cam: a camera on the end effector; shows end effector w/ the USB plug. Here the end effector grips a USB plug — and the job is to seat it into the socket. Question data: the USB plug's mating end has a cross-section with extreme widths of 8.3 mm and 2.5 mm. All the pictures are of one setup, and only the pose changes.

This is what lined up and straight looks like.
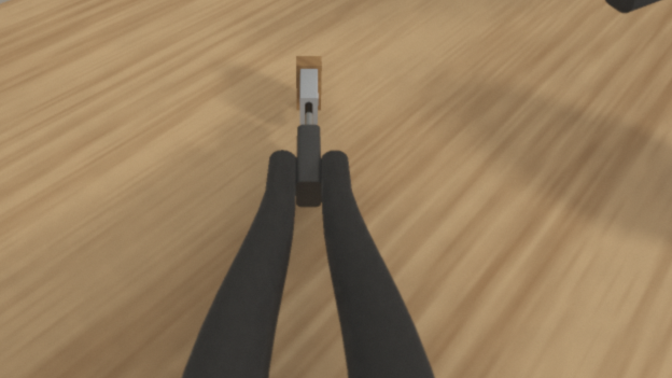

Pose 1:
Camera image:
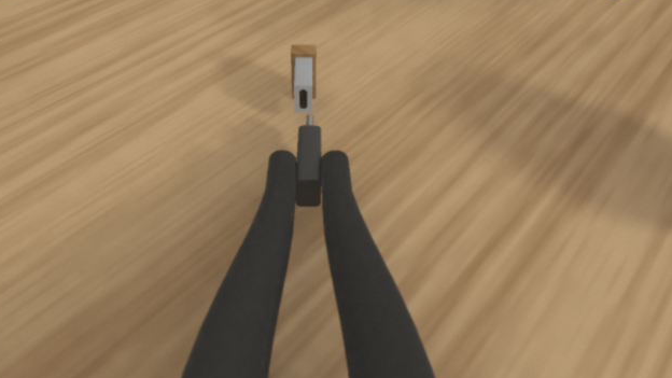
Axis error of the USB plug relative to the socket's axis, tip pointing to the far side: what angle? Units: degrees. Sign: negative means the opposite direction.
2
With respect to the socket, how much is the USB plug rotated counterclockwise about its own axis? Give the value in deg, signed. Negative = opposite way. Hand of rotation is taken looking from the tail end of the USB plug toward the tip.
0
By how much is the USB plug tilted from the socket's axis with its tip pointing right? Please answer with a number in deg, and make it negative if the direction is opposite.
1
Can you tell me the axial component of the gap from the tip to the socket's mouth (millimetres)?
8.8

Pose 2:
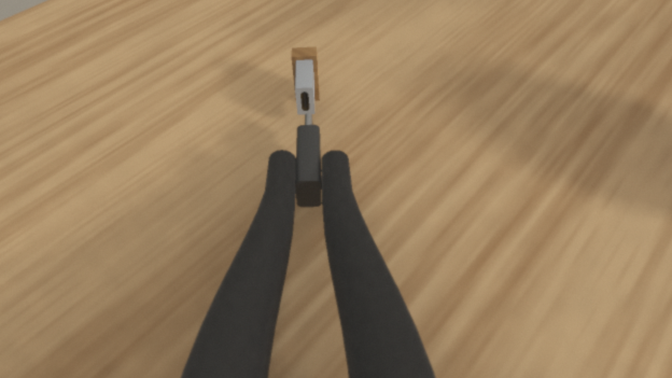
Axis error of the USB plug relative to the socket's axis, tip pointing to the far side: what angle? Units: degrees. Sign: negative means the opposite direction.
1
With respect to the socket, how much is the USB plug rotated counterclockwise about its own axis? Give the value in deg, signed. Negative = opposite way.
-1
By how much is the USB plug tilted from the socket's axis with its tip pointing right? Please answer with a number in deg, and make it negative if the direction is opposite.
0
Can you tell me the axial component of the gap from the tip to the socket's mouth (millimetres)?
9.2

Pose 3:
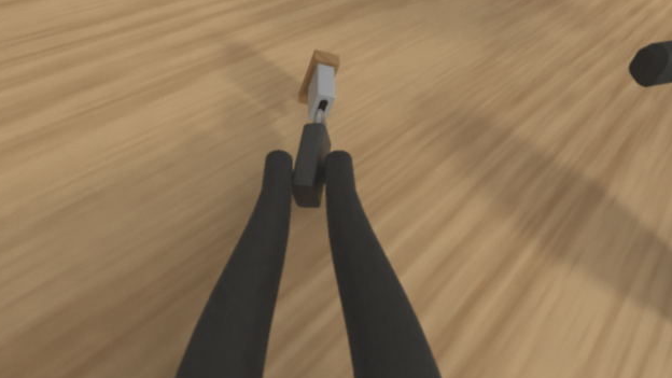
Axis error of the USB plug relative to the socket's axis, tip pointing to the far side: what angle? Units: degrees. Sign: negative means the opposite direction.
-5
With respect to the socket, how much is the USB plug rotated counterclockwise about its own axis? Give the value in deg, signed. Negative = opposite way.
29
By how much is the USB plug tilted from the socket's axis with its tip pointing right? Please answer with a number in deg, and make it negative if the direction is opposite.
9
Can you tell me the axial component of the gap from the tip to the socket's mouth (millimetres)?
4.1

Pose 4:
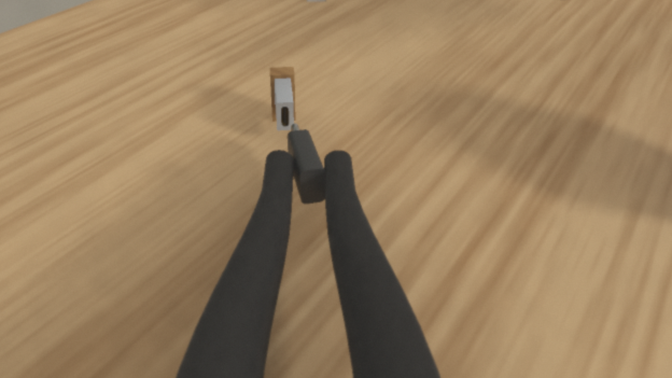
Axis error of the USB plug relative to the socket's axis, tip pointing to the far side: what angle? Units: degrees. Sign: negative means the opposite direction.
8
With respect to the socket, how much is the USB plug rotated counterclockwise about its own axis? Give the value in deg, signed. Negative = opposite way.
0
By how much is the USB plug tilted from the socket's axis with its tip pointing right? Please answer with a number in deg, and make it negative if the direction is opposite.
-7
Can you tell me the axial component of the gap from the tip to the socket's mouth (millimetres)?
10.6

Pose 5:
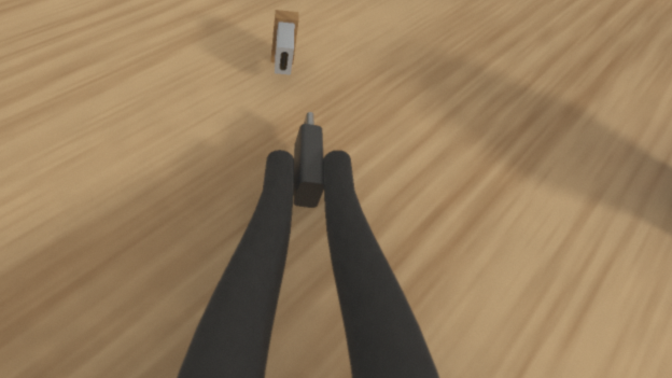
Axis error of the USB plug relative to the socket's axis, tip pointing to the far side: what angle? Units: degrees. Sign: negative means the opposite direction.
0
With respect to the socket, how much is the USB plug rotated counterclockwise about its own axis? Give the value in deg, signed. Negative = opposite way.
-6
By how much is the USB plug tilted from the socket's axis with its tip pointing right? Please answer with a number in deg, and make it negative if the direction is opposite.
0
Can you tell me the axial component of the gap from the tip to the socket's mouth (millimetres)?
26.3

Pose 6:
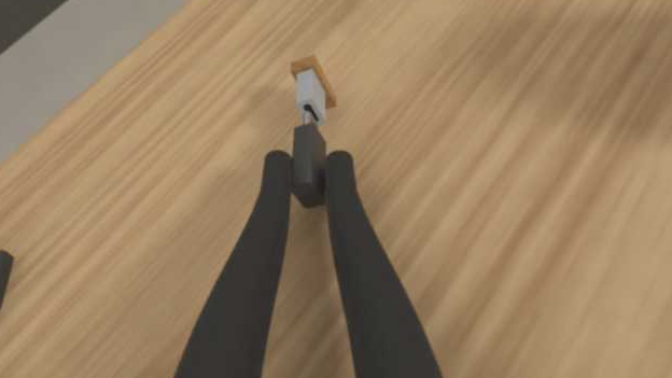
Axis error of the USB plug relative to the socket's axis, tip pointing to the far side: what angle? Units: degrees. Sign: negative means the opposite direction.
-3
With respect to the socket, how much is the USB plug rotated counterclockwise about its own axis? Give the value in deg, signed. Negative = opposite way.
1
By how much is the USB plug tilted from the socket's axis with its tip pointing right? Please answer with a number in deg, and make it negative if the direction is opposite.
2
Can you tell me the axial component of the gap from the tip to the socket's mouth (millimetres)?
3.0

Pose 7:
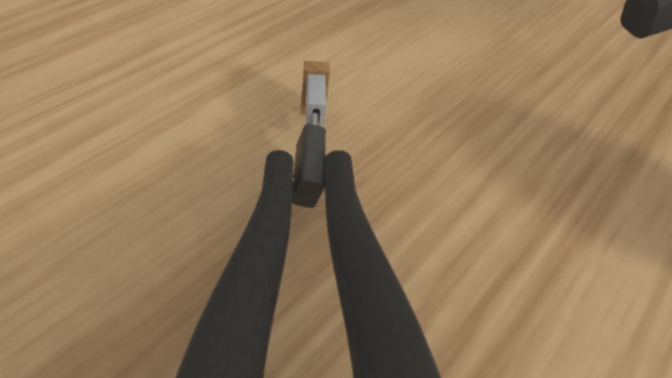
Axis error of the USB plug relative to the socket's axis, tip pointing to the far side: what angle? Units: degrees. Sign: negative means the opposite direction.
0
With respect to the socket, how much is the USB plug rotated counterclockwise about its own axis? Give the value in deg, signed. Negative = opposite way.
-13
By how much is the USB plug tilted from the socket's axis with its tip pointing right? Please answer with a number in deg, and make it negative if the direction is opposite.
2
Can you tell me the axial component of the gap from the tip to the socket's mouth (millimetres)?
1.9
